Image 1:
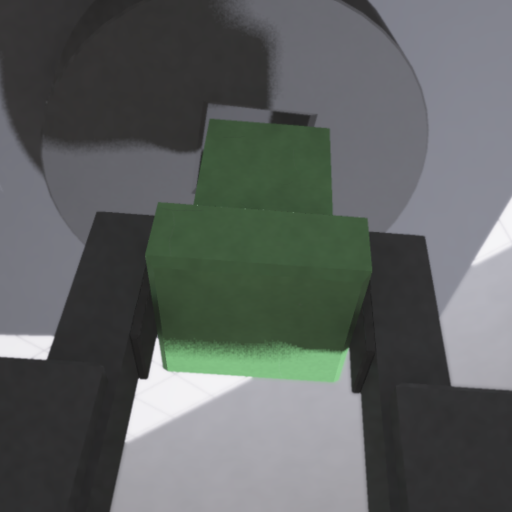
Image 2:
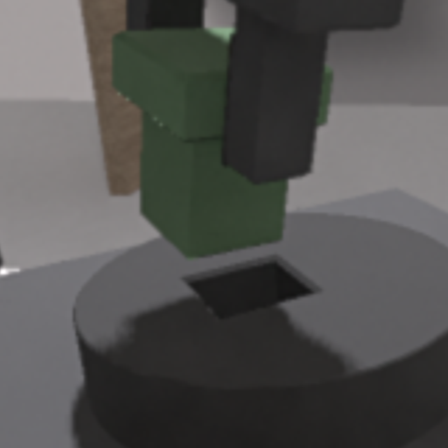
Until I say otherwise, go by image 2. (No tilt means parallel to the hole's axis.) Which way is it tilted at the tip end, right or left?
left
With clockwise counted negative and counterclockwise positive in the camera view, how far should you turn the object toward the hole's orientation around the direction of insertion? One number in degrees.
-8.0°
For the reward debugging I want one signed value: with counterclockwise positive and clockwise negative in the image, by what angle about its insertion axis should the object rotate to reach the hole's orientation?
-8.0°
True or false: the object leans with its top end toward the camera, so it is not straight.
True
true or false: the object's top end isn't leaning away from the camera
true
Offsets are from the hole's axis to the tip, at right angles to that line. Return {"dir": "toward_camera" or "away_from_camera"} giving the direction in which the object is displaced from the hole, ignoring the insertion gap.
{"dir": "toward_camera"}
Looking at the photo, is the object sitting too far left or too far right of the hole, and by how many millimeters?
Too far left, 6.4 mm
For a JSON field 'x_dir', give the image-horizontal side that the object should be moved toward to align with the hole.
right
